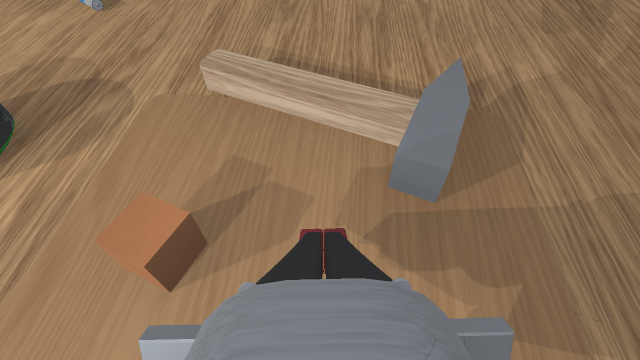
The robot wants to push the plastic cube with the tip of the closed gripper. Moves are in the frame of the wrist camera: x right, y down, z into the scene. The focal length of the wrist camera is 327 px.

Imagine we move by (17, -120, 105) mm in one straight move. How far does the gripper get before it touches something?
About 85 mm

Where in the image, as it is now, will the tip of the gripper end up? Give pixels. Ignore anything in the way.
(344, 53)

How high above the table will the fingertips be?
11 mm
